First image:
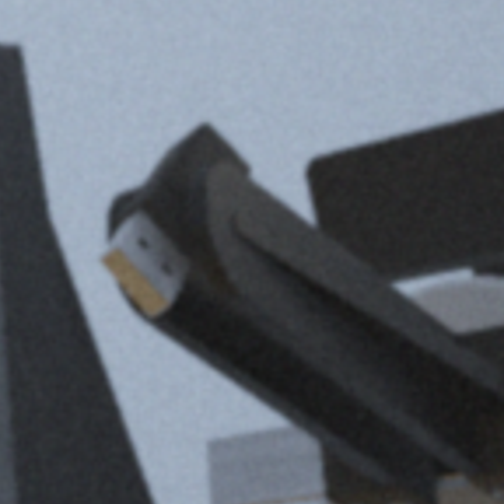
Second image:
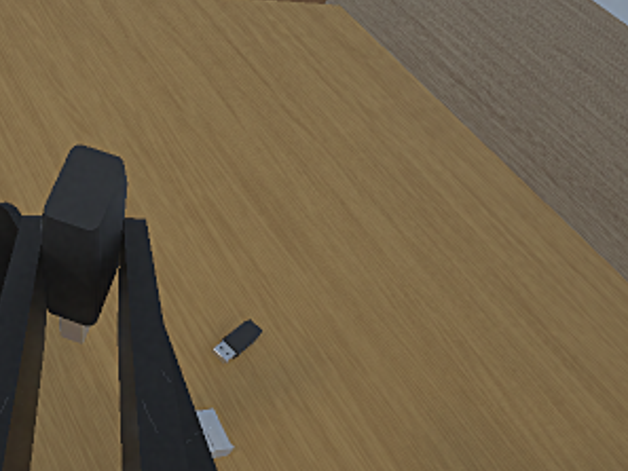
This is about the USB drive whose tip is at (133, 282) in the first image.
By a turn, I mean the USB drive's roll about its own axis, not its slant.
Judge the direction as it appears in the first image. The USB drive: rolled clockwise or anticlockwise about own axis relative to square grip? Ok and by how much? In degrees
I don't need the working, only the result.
anticlockwise, 19°
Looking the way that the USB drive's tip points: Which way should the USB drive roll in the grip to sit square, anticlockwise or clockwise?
anticlockwise
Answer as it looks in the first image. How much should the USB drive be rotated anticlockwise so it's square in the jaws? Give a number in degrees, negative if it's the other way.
-19
